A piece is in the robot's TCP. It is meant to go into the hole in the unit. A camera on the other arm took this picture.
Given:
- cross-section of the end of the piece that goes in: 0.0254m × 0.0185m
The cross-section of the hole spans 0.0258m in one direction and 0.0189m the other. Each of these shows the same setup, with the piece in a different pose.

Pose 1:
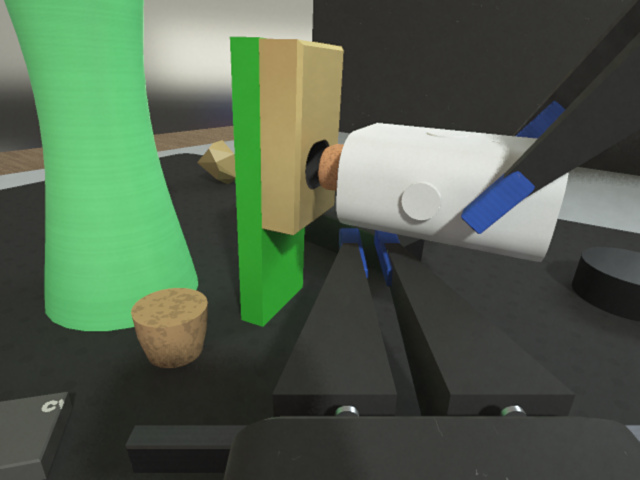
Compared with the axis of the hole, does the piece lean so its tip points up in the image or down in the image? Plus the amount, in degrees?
0.0 degrees
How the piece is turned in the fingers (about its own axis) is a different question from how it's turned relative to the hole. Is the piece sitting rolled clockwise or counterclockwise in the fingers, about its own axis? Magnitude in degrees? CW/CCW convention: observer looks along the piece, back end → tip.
0.0 degrees
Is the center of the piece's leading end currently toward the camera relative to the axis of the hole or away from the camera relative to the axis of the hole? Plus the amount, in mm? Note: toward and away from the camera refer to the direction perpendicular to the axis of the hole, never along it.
0 mm
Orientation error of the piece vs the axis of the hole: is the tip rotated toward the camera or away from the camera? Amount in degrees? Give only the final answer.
0.0 degrees
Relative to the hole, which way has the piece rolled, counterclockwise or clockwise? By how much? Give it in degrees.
0.0 degrees
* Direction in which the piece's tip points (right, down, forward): [-0.91, -0.20, 0.36]

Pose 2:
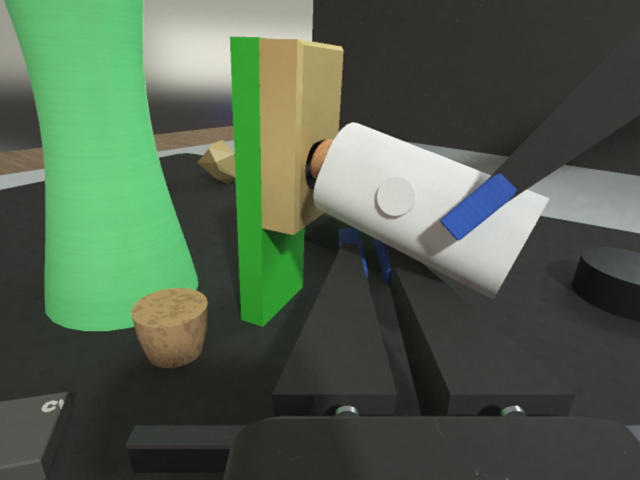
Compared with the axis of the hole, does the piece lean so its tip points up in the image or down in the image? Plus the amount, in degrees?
Up, 14.2 degrees
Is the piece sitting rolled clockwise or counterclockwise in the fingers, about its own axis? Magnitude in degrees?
Counterclockwise, 1.0 degrees
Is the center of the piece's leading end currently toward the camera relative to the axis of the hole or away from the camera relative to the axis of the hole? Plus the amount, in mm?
Away, 1 mm
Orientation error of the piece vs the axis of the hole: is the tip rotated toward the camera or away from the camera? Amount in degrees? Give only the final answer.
Away, 7.4 degrees
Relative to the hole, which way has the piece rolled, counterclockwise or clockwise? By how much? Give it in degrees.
Clockwise, 17.5 degrees
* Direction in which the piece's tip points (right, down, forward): [-0.79, -0.45, 0.41]

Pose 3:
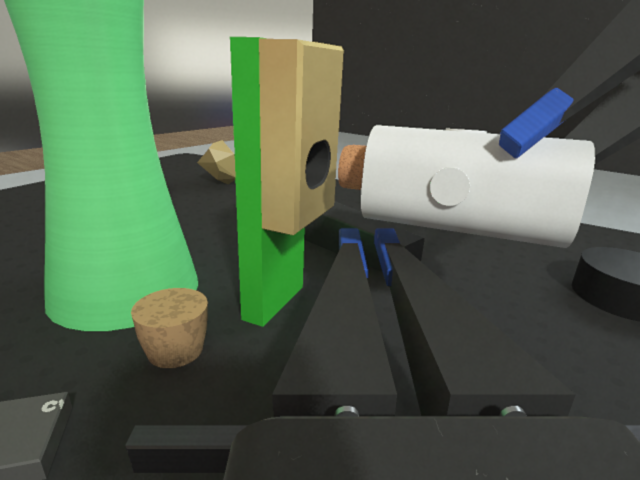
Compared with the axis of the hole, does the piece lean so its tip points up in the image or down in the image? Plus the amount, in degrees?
Down, 1.7 degrees
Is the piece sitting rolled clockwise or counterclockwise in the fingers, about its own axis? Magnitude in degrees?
Counterclockwise, 31.4 degrees
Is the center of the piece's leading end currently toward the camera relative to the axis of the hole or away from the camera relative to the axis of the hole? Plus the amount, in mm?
Away, 4 mm
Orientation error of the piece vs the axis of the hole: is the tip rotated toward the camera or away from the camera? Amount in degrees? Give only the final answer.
Toward, 2.7 degrees
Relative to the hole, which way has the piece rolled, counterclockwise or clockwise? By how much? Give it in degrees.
Clockwise, 7.0 degrees
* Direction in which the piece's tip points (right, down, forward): [-0.93, -0.16, 0.32]

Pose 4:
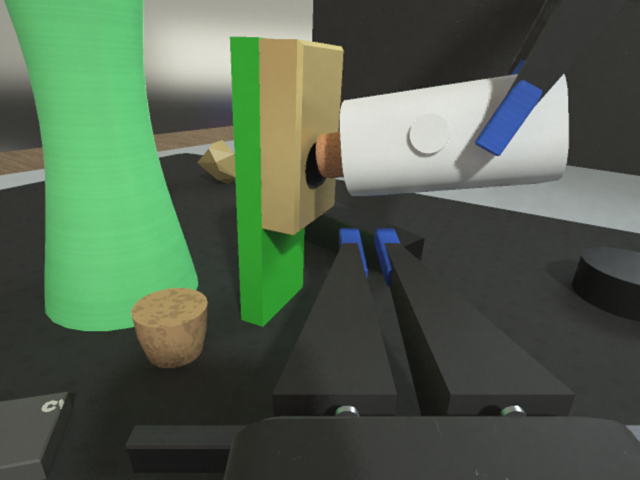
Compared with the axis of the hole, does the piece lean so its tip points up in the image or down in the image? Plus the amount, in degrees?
Down, 13.1 degrees
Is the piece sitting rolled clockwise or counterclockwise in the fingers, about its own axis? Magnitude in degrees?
Clockwise, 7.6 degrees
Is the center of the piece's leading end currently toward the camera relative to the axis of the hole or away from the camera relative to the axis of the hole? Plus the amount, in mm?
Toward, 1 mm
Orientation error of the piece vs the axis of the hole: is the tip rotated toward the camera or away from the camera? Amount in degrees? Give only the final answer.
Toward, 5.0 degrees
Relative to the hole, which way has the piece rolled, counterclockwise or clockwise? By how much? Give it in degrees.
Clockwise, 15.4 degrees
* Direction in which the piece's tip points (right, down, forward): [-0.95, 0.04, 0.31]

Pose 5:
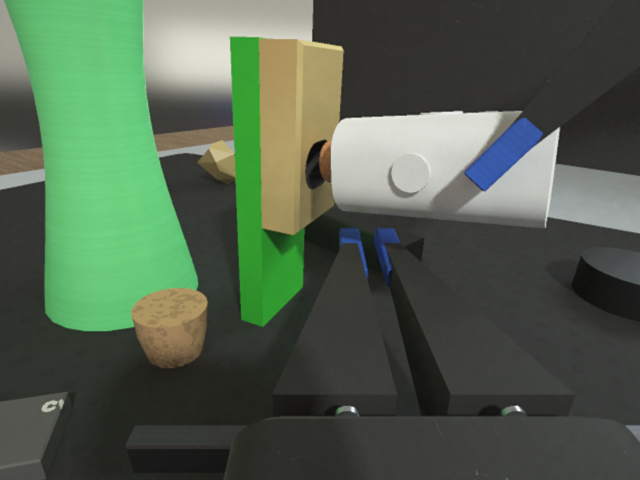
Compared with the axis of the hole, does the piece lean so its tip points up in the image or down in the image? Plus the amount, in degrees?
Down, 5.8 degrees
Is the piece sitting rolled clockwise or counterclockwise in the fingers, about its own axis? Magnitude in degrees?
Counterclockwise, 3.0 degrees
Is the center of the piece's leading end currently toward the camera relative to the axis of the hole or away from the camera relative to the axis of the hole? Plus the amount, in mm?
Away, 5 mm
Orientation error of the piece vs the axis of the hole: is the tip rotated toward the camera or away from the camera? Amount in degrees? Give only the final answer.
Away, 7.9 degrees
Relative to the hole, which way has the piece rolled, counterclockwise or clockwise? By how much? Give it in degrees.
Clockwise, 3.6 degrees
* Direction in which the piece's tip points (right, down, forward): [-0.86, -0.11, 0.50]

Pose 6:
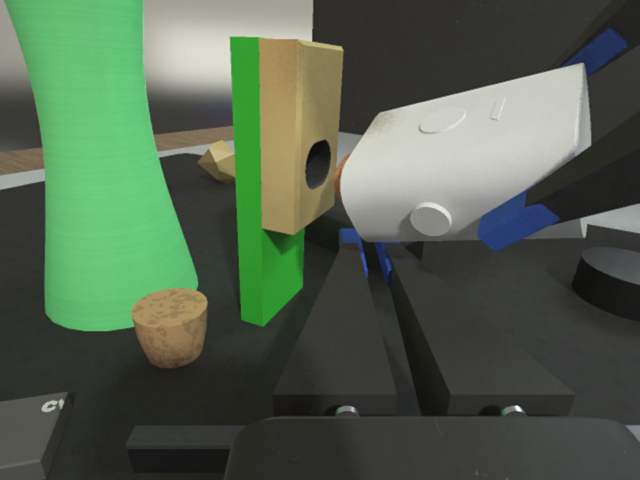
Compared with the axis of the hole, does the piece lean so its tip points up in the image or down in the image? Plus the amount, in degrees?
Down, 13.9 degrees
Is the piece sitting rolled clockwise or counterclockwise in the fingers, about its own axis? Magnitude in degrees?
Clockwise, 0.2 degrees
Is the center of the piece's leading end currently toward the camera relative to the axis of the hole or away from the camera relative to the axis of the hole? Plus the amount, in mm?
Away, 1 mm
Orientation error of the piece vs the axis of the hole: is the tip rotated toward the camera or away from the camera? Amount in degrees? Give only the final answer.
Away, 15.5 degrees
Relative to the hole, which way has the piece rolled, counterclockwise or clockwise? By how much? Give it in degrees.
Counterclockwise, 25.3 degrees
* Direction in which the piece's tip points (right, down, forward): [-0.79, 0.02, 0.61]

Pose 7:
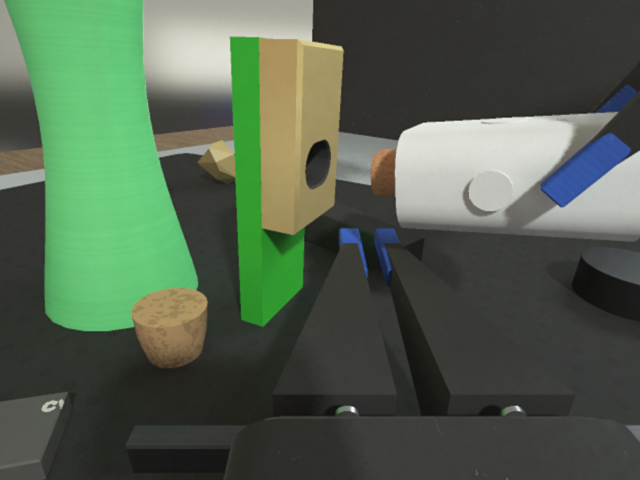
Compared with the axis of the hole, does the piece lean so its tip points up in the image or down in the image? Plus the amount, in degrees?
Down, 7.8 degrees
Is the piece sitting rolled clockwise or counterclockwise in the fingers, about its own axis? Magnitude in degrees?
Counterclockwise, 4.4 degrees
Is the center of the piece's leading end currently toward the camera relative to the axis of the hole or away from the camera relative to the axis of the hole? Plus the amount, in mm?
Away, 3 mm
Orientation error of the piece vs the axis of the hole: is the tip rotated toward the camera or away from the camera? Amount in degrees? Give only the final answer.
Away, 3.8 degrees
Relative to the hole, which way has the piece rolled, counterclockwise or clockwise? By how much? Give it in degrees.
Clockwise, 0.4 degrees
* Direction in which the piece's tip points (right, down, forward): [-0.90, -0.07, 0.44]

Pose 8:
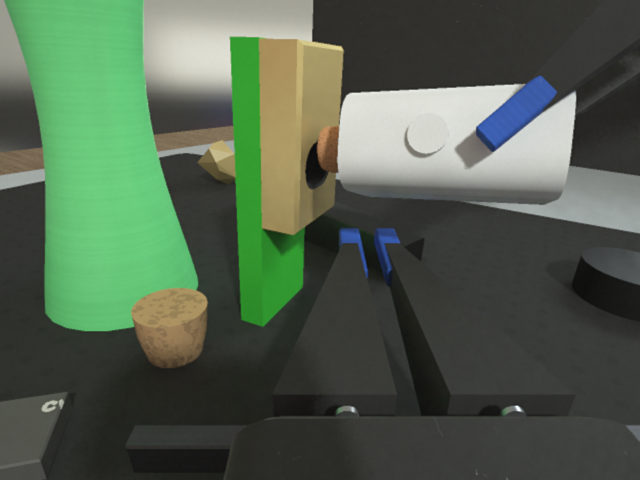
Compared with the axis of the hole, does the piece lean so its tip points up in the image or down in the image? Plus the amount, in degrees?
Down, 6.5 degrees
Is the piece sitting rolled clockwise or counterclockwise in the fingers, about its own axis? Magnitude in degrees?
0.0 degrees
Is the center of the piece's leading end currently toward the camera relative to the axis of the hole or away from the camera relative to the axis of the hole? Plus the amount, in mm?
Toward, 2 mm
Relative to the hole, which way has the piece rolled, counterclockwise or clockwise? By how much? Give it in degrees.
Clockwise, 19.2 degrees
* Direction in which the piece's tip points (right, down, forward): [-0.92, -0.09, 0.37]
